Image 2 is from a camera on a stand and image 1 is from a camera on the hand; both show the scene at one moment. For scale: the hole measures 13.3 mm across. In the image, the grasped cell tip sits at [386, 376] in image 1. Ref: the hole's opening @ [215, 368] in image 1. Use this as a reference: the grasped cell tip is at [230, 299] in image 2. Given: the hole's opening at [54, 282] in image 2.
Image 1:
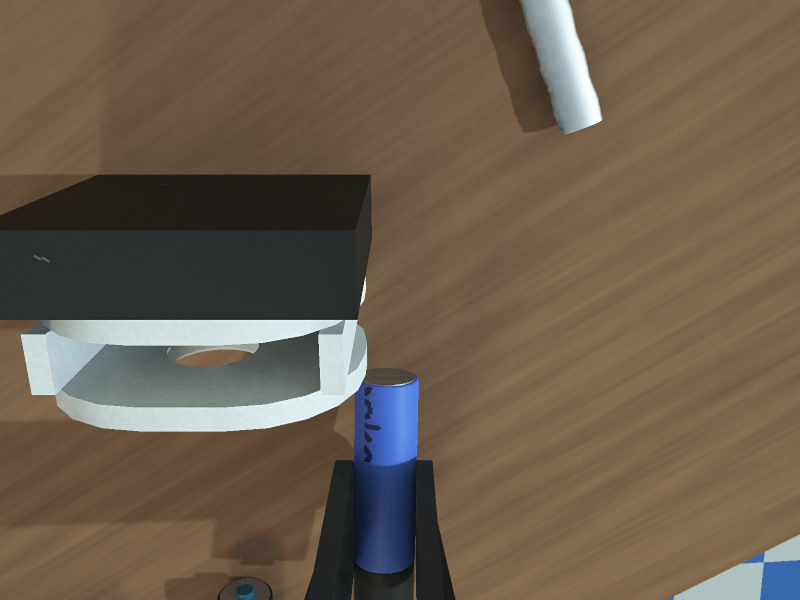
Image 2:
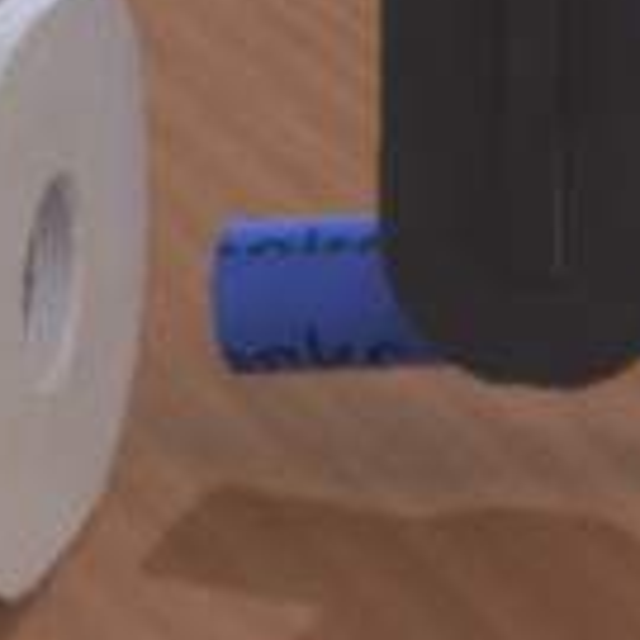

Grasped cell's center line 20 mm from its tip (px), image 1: [385, 490]
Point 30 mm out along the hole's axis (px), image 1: [231, 536]
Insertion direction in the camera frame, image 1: [0.00, -0.95, -0.33]
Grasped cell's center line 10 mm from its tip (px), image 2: [369, 292]
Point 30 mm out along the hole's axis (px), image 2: [507, 323]
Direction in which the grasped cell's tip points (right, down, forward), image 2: [-0.95, 0.03, 0.32]
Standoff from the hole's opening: 5 mm
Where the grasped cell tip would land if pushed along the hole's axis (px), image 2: [156, 292]
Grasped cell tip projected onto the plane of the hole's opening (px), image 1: [386, 346]

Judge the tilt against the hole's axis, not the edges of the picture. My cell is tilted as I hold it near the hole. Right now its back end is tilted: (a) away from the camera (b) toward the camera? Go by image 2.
b

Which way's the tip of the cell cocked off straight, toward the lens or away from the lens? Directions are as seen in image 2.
Away

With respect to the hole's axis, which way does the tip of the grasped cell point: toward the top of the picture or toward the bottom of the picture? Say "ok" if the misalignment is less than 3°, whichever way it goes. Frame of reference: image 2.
Down

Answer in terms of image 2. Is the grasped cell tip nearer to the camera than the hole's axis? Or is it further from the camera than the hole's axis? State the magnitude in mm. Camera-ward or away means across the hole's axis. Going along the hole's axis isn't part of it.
27 mm further

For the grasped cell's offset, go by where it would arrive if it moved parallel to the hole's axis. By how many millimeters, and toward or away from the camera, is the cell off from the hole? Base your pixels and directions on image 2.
27 mm away from the camera.

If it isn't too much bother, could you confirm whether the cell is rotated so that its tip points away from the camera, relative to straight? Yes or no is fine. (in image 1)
Yes

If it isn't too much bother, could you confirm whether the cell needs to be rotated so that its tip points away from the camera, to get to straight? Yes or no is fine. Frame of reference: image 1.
No
